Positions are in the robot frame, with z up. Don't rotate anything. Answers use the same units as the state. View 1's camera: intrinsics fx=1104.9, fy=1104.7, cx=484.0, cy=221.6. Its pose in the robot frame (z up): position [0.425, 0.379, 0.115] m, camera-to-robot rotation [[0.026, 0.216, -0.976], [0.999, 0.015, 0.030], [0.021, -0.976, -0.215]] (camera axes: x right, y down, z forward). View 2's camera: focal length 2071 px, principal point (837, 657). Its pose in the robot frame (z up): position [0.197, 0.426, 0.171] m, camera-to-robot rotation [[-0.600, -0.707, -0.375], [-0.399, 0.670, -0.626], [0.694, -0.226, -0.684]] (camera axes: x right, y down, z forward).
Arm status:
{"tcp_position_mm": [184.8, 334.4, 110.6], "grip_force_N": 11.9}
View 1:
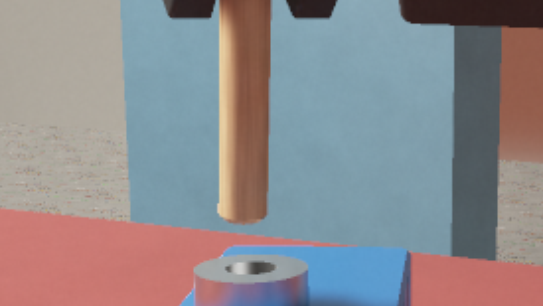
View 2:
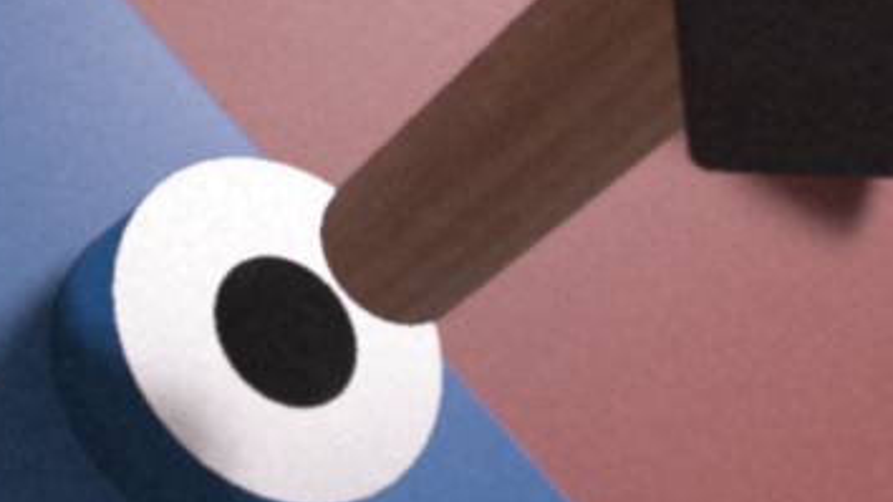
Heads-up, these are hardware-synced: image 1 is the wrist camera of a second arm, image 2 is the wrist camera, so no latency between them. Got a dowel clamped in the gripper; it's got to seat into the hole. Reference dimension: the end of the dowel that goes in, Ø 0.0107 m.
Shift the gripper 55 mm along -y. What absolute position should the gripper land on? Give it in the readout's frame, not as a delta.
[184.8, 279.4, 110.6]
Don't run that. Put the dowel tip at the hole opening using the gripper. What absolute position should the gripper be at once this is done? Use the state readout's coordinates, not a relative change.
[184.6, 335.9, 99.2]
